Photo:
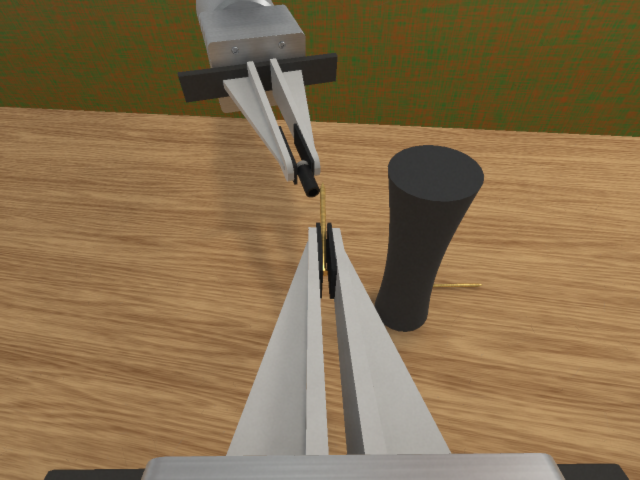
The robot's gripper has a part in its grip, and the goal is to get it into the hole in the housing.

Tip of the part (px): (322, 182)
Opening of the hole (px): (313, 192)
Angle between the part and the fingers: 29 degrees
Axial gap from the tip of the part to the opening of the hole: 0 mm
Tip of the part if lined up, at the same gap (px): (313, 192)
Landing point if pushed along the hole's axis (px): (322, 182)
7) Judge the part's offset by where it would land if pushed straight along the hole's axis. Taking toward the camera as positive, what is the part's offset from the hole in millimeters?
5 mm
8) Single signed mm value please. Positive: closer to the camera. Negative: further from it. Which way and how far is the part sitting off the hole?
5
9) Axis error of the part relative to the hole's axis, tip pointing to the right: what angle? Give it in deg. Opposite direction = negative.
19
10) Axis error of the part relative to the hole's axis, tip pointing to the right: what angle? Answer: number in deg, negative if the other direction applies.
19
